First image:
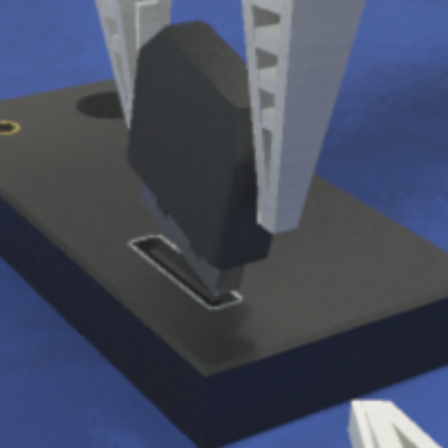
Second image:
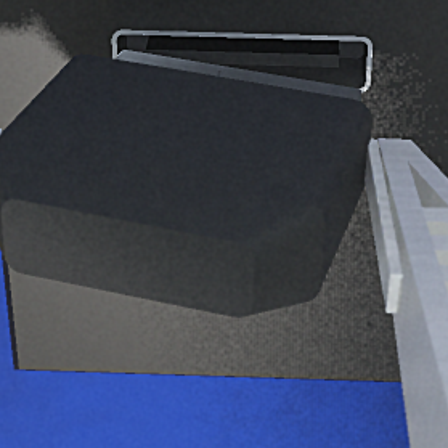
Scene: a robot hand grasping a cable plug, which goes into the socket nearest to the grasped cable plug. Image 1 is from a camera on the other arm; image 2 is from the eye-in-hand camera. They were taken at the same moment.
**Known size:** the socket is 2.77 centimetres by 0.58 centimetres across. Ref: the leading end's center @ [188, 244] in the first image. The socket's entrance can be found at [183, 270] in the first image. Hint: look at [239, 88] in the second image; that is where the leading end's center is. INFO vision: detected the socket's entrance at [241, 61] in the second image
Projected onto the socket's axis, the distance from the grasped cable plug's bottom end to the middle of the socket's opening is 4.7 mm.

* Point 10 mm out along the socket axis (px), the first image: [183, 217]
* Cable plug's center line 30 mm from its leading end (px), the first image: [215, 89]
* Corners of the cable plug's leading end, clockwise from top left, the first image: [139, 201], [164, 195], [240, 290], [214, 297]
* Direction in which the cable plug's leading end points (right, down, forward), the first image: [-0.14, 0.64, 0.75]
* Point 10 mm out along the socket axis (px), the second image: [237, 102]
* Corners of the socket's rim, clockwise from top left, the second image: [116, 33], [368, 41], [365, 88], [118, 81]
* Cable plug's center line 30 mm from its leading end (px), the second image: [143, 231]
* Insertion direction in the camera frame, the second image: [0.03, -0.53, 0.85]
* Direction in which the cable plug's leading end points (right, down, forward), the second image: [0.27, -0.51, 0.82]
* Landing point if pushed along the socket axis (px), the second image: [241, 70]
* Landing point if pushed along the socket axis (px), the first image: [188, 268]

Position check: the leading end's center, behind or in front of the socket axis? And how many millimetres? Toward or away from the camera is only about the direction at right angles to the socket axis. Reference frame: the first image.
0 mm

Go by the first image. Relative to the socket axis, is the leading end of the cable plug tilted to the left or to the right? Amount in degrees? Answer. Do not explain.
Left, 7.3°

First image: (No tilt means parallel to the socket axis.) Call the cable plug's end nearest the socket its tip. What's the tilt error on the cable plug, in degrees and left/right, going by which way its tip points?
7.3° left

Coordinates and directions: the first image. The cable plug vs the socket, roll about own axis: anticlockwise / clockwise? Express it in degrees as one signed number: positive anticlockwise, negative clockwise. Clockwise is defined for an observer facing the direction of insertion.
-1.7

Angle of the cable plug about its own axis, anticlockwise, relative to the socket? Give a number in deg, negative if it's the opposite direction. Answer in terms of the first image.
-1.7

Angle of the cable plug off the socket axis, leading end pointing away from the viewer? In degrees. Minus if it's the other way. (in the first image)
11.9

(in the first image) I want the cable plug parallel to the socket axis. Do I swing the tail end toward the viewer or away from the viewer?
Away
